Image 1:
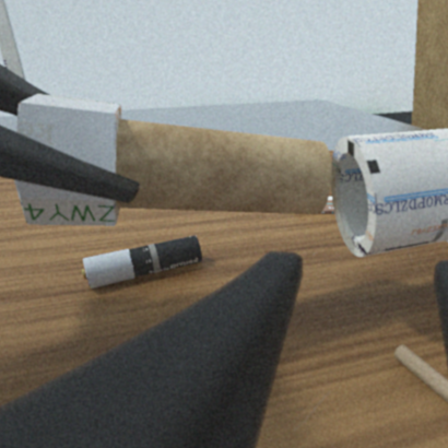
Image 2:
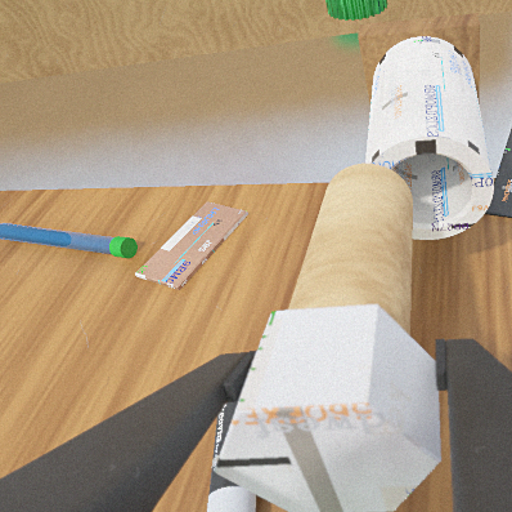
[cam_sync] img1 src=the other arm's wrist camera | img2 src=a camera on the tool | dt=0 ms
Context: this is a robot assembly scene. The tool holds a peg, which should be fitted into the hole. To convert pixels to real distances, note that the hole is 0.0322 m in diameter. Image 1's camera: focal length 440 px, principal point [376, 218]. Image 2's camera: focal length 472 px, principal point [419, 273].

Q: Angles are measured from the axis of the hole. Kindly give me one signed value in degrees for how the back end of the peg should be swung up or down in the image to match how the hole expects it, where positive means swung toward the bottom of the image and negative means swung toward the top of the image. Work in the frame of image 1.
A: +10°
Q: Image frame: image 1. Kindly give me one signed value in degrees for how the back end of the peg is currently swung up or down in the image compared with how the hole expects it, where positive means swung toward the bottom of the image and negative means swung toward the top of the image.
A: -10°
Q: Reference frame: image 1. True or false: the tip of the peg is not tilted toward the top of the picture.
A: True
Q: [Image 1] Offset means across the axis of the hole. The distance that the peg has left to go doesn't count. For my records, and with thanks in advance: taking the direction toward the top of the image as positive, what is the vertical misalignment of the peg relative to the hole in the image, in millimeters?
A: +9.4 mm
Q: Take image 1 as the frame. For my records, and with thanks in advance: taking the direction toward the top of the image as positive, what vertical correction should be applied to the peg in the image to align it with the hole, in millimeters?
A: -9.4 mm
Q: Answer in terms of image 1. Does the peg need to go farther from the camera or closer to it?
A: Closer to the camera, by 18.8 mm.
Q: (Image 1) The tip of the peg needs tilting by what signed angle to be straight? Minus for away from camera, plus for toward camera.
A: +3°
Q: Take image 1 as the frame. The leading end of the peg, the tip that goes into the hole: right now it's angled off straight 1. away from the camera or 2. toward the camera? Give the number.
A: 1
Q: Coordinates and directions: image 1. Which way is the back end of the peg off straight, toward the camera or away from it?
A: Toward the camera, by 3°.
